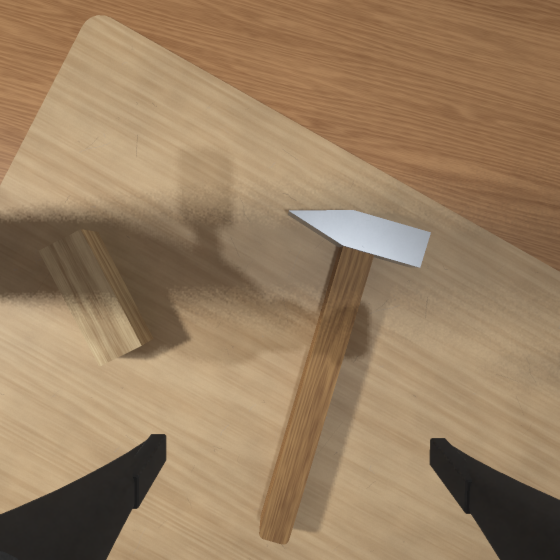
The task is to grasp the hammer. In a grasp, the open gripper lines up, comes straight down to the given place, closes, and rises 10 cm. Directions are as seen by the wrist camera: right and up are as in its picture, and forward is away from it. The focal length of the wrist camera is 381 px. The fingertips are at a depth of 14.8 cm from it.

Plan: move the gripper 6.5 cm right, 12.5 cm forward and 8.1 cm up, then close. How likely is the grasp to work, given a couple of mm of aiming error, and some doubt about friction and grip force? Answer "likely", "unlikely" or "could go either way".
could go either way
